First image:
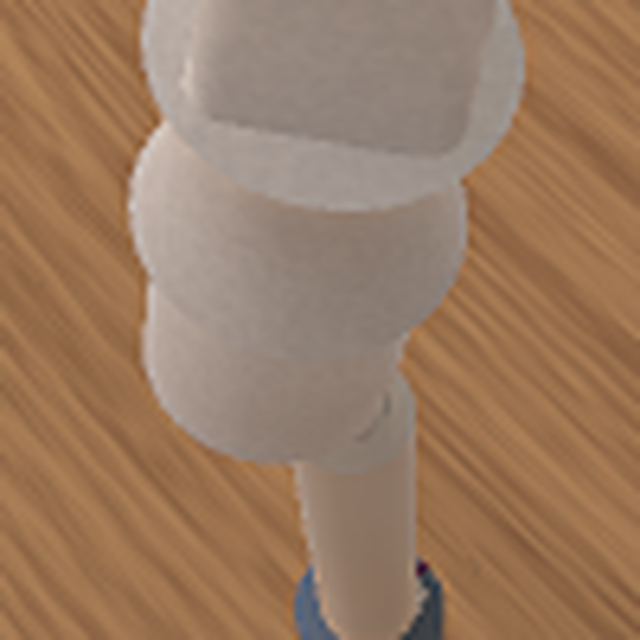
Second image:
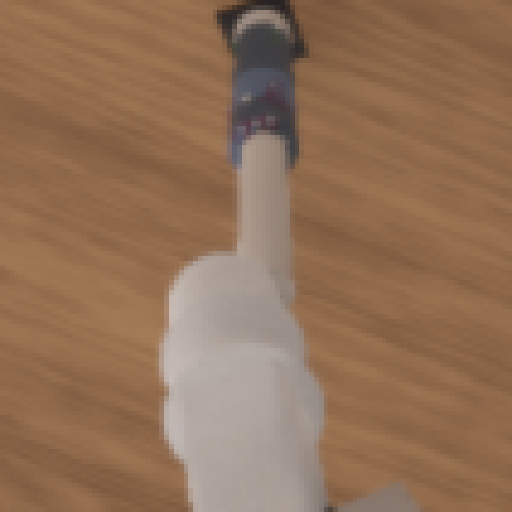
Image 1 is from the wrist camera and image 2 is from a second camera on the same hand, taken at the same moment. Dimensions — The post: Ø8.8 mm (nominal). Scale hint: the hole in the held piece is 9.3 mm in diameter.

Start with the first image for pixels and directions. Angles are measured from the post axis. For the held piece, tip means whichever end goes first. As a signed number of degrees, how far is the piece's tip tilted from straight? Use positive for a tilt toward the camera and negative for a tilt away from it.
+3°
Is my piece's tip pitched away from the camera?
No.
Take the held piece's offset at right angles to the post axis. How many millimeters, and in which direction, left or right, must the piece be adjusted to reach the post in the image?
4.7 mm, right
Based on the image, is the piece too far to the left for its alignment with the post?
Yes
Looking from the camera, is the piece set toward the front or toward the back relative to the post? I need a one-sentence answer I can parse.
It is set toward the back.
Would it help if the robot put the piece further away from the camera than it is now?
No
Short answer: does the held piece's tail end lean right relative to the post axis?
yes
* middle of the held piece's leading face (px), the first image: (269, 351)
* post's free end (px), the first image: (349, 404)
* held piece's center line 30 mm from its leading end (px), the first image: (320, 110)
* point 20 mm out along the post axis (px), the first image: (337, 286)
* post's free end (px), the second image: (265, 299)
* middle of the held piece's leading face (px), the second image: (224, 304)
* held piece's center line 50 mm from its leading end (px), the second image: (255, 473)
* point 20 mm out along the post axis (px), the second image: (265, 374)
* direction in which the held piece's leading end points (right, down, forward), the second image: [-0.11, -0.24, 0.96]
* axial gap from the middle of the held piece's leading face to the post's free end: 1.5 mm
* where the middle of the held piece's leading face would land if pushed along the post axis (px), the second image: (224, 298)
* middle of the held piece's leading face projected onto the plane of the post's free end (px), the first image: (271, 359)
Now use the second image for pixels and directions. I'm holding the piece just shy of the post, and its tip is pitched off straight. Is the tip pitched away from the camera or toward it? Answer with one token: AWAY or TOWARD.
AWAY
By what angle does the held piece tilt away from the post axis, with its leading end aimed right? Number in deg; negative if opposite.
-5
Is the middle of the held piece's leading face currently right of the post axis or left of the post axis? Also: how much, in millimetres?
left, 6.1 mm
